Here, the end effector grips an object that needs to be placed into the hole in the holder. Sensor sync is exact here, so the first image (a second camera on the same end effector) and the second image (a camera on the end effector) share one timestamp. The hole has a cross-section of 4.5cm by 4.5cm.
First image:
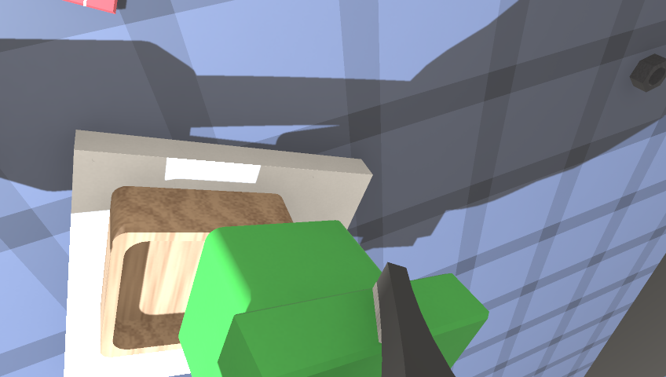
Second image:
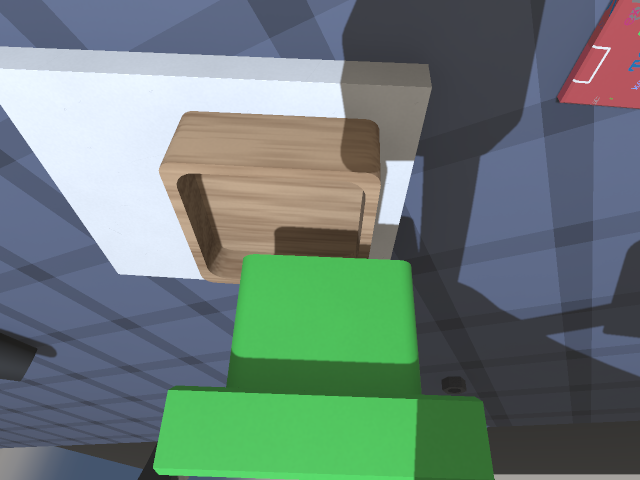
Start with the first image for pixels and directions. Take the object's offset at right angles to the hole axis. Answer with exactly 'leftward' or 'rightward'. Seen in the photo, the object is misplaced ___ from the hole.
rightward
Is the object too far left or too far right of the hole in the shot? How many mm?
Right, 18 mm
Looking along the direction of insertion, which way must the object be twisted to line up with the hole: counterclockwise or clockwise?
counterclockwise
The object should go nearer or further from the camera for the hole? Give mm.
Further, 7 mm.
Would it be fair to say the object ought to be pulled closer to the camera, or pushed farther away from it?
pushed
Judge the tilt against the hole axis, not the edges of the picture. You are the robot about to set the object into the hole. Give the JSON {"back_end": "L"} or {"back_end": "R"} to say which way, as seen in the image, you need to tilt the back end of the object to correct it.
{"back_end": "L"}
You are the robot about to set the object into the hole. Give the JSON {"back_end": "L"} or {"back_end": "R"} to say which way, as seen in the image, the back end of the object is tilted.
{"back_end": "R"}
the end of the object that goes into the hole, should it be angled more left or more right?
right
